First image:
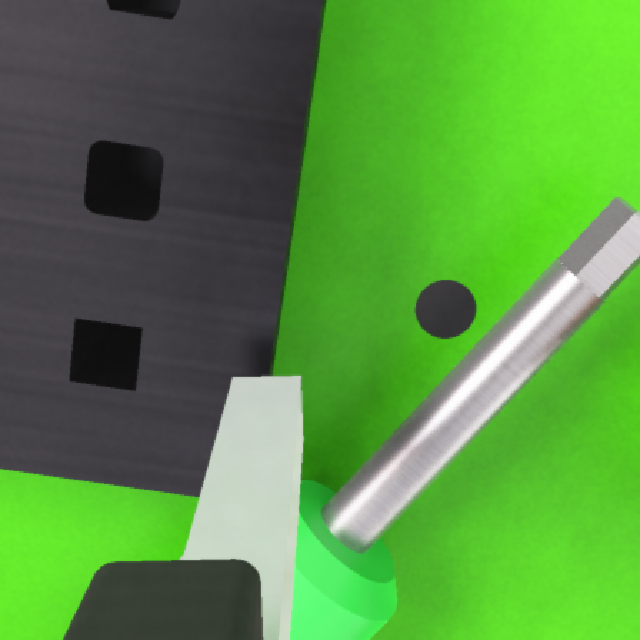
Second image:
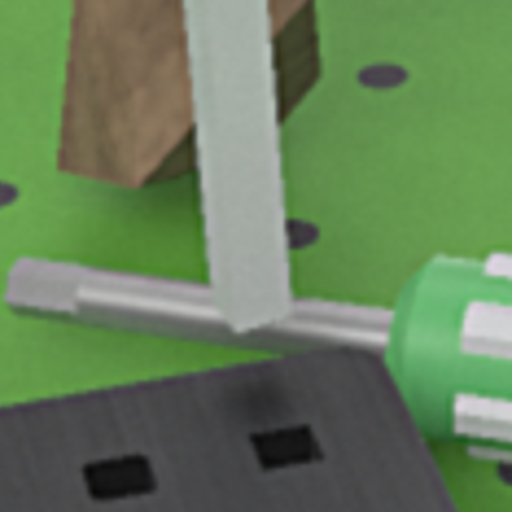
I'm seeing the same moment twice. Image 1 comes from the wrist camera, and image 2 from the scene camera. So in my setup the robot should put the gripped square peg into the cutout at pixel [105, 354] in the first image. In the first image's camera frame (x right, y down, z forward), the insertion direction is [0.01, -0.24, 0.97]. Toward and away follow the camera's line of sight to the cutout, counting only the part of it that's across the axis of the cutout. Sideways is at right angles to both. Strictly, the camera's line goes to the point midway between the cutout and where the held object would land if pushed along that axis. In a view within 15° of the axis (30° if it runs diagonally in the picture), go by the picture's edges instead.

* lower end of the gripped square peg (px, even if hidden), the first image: (268, 407)

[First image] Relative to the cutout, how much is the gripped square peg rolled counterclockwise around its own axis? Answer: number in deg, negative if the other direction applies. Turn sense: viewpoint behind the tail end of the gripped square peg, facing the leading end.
9.9

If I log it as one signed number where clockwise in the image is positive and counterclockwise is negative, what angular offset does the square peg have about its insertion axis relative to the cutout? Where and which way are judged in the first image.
-9.9°
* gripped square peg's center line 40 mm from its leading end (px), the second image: (226, 11)
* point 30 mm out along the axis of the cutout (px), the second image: (273, 223)
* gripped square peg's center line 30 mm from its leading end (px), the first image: (245, 549)
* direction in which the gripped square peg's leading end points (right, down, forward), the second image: [0.08, 0.82, 0.56]
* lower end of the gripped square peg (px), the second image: (252, 313)

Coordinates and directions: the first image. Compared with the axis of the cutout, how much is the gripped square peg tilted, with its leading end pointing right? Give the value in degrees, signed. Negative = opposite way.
-0.3

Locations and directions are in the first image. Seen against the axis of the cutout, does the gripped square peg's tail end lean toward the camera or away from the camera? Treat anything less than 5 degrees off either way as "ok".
ok

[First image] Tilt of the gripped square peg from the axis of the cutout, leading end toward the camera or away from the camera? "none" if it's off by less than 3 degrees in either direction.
none
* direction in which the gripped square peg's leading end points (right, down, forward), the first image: [0.00, -0.22, 0.98]
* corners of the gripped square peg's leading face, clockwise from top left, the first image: (237, 380), (296, 378), (298, 434), (240, 435)
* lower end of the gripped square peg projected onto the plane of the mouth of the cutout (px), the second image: (255, 357)
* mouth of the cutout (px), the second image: (286, 447)
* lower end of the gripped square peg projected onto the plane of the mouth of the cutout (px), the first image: (272, 385)

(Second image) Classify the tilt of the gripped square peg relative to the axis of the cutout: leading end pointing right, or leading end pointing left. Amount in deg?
right, 1.2 degrees

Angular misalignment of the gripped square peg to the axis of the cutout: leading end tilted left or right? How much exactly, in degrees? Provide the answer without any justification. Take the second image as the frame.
right, 1.2 degrees
